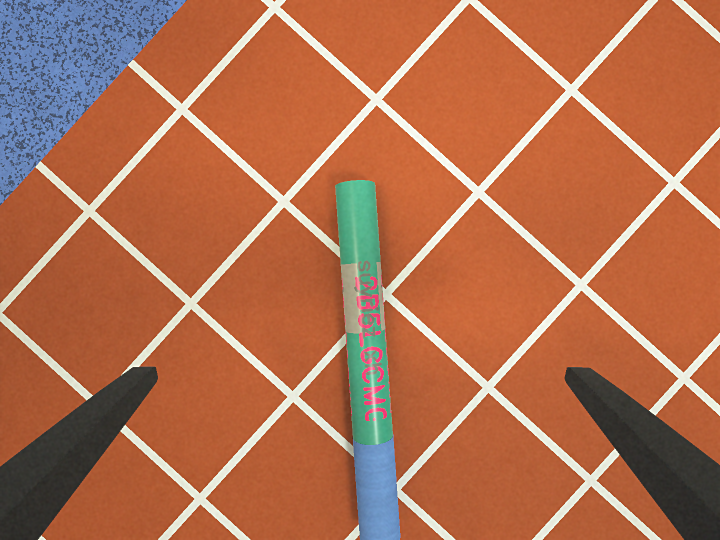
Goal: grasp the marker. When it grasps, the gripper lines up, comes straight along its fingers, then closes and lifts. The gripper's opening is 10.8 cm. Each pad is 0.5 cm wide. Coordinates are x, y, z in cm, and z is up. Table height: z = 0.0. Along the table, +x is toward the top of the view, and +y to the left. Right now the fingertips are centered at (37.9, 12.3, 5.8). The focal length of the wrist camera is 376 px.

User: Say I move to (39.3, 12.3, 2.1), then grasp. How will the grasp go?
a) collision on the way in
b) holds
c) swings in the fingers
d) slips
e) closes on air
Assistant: e

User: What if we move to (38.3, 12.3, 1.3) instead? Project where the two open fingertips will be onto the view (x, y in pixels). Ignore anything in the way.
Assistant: (220, 330) and (501, 331)

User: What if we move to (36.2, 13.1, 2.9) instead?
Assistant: (180, 400) and (496, 401)

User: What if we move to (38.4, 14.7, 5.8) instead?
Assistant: (65, 353) and (473, 353)

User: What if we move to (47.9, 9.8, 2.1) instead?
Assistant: (282, 71) and (579, 71)

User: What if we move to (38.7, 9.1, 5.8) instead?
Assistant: (276, 344) and (685, 344)

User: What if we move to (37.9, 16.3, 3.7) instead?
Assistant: (70, 354) and (404, 354)

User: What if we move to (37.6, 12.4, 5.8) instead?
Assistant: (151, 383) and (560, 384)
